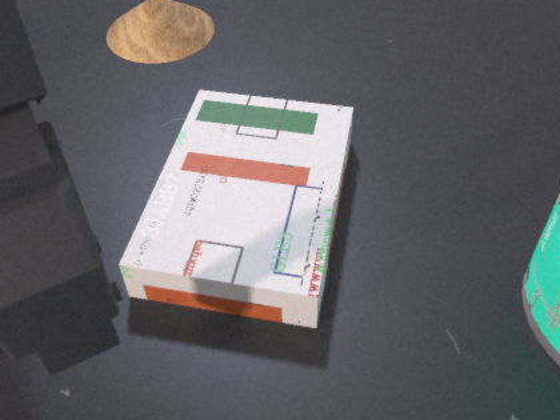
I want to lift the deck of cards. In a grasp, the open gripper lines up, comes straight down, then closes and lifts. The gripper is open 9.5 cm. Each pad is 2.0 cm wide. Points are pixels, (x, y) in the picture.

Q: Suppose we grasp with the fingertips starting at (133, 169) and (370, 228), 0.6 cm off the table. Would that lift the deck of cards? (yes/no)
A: yes
